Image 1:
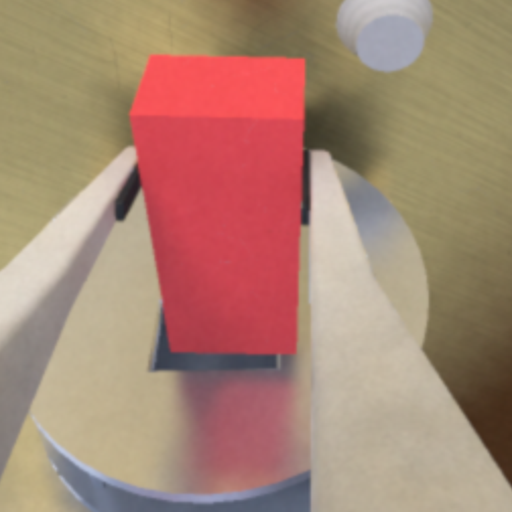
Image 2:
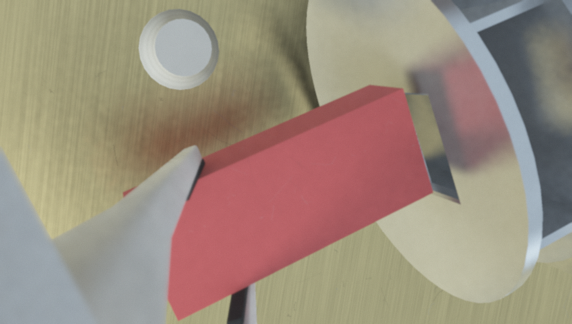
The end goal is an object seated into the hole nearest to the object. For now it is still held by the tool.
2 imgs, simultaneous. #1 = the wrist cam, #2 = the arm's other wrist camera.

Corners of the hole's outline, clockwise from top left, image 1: (161, 301), (277, 299), (277, 366), (150, 369)
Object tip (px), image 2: (400, 137)
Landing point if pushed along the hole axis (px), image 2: (418, 128)
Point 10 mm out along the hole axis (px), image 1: (215, 313)
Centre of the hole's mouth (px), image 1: (217, 332)

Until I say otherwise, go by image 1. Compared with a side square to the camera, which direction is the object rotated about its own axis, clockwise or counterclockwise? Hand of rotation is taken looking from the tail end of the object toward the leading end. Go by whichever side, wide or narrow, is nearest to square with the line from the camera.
Clockwise

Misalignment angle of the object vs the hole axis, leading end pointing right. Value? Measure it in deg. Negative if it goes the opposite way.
0
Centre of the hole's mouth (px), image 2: (423, 146)
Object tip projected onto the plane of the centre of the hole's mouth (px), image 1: (238, 333)
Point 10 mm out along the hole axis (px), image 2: (399, 157)
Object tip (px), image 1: (237, 319)

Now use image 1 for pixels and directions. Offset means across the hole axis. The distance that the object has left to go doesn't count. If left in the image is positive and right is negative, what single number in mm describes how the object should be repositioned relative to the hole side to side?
+6.5 mm
